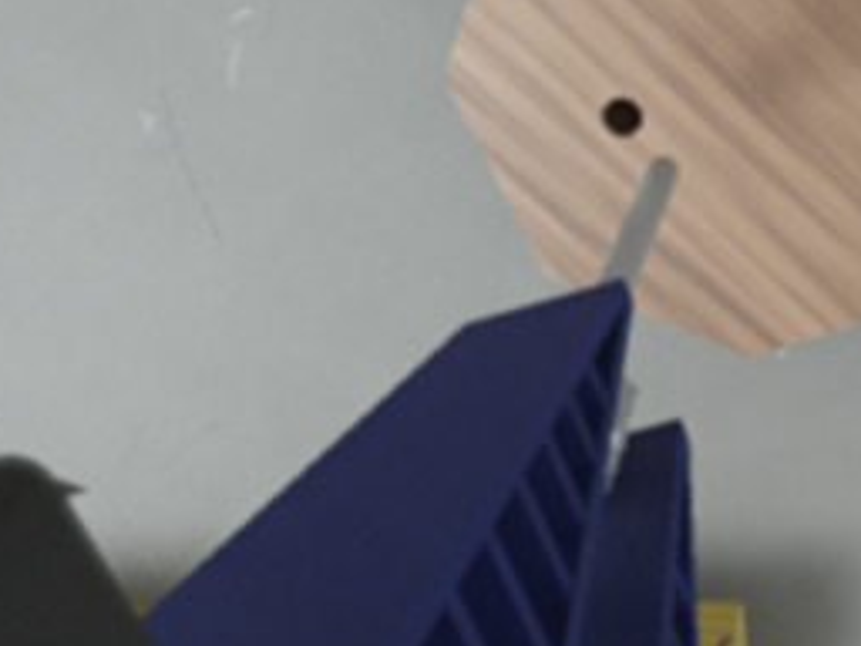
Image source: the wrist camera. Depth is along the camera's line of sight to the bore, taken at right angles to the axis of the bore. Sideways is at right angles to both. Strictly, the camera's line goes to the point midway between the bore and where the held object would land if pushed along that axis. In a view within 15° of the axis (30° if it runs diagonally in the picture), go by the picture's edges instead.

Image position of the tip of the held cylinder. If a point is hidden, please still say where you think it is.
(663, 170)

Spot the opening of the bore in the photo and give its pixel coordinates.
(622, 117)

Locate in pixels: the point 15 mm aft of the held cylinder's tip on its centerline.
(642, 221)

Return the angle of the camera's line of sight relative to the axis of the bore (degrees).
23.4 deg

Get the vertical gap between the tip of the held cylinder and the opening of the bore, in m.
0.0133 m

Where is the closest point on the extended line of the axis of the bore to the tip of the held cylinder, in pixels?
(602, 156)

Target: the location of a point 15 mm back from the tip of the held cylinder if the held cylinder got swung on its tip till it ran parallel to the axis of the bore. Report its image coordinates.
(642, 221)

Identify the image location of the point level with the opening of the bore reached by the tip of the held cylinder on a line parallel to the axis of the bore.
(680, 131)

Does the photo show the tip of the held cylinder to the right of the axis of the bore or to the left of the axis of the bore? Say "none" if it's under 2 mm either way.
Right

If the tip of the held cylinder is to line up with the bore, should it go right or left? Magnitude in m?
Left, 0.0075 m
